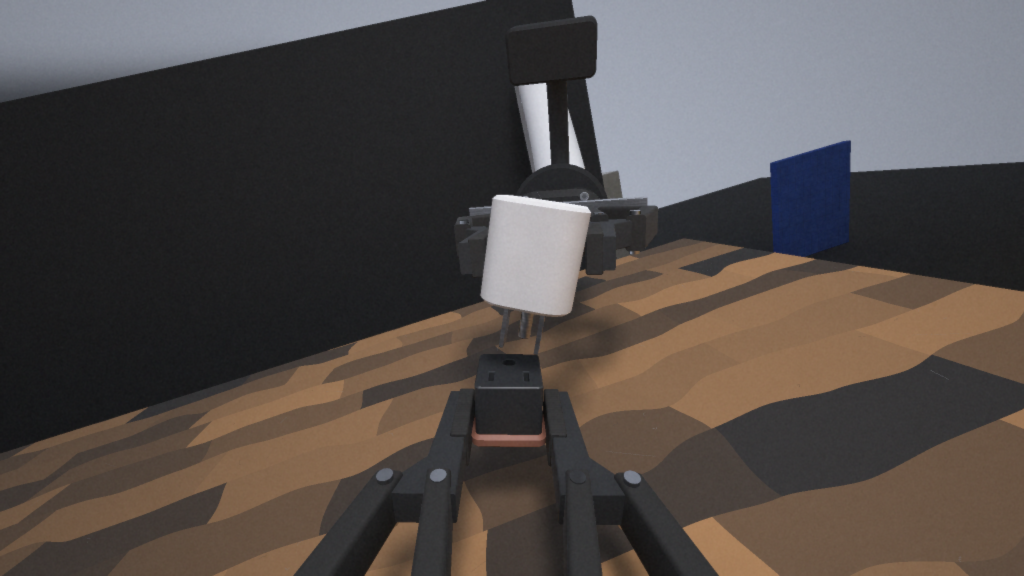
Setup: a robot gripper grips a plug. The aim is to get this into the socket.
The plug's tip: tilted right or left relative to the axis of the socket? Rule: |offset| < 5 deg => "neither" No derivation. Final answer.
Left
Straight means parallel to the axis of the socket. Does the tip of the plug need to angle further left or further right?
Further right
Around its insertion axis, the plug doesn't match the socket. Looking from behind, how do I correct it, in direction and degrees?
Counter-clockwise by 10°
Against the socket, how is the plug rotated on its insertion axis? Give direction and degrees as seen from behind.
Clockwise 10°
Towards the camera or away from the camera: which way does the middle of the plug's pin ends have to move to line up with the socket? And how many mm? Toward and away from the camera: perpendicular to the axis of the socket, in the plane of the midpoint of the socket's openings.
Towards, 3.4 mm
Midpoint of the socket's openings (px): (509, 369)
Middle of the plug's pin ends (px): (521, 342)
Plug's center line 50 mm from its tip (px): (543, 208)
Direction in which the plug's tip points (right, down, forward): [-0.14, 0.95, 0.28]
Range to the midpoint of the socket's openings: 14.3 cm
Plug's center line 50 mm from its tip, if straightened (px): (522, 206)
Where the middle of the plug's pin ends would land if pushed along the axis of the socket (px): (521, 365)
